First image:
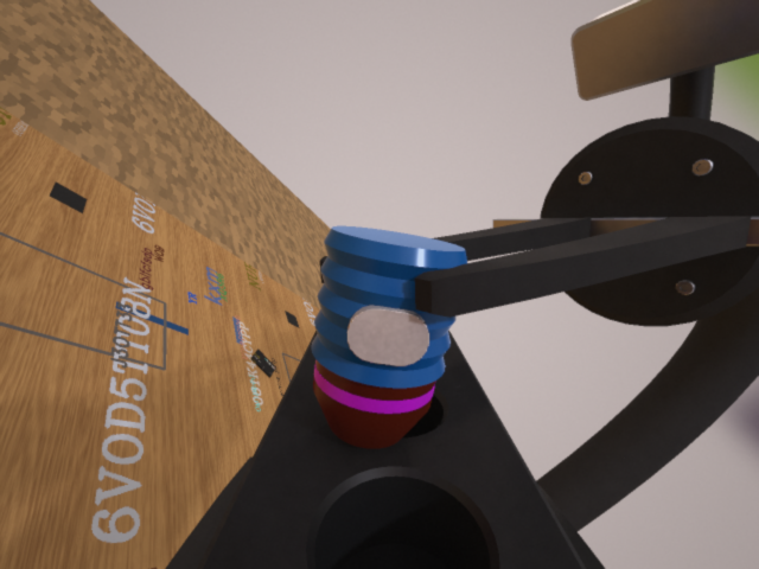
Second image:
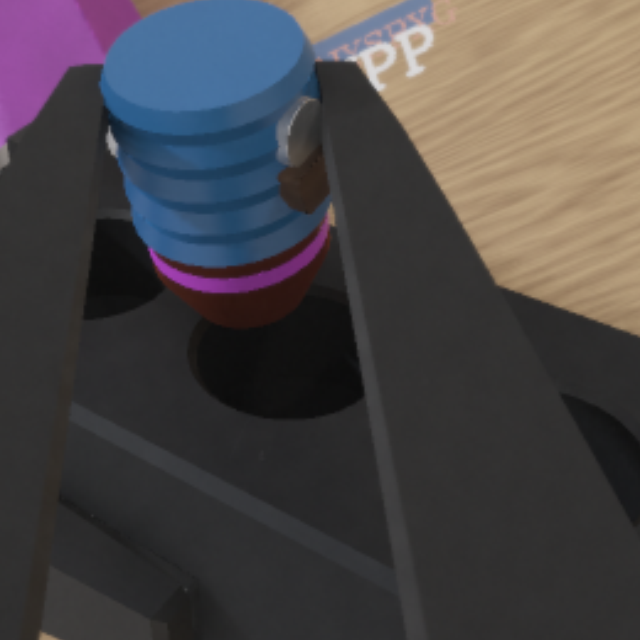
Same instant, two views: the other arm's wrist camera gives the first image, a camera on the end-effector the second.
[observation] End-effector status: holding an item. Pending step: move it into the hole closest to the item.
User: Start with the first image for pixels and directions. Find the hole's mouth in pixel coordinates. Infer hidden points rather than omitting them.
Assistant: (392, 402)
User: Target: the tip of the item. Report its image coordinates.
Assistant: (366, 421)
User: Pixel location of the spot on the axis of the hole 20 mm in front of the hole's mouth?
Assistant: (395, 314)
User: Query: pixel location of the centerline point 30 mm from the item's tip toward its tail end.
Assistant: (392, 268)
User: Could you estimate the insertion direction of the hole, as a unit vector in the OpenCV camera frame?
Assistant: [-0.02, 0.98, 0.22]
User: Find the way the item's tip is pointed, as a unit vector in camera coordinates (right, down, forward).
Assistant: [-0.16, 0.96, 0.23]
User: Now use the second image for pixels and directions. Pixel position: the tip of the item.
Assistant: (249, 285)
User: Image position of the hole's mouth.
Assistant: (289, 346)
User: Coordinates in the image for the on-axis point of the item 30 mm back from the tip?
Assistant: (210, 89)
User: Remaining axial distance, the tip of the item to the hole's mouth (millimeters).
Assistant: 1.7 mm
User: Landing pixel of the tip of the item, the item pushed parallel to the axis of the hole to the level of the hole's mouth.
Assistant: (249, 295)
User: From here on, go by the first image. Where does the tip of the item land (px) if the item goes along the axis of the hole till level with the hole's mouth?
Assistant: (366, 429)
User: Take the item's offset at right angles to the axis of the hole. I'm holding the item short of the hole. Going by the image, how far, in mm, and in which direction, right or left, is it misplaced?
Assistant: 5.0 mm, left
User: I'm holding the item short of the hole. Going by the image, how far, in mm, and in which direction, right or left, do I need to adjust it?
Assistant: 5.0 mm, right
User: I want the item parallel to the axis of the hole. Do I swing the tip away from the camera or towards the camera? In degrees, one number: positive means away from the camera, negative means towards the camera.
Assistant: -1
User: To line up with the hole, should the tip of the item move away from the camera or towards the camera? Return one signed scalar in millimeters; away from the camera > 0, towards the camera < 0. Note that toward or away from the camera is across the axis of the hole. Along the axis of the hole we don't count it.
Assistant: 9.7
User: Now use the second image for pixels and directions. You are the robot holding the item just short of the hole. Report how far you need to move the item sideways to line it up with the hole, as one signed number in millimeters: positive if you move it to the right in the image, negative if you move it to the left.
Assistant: +4.5 mm
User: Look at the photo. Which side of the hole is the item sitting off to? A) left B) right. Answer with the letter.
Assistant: A
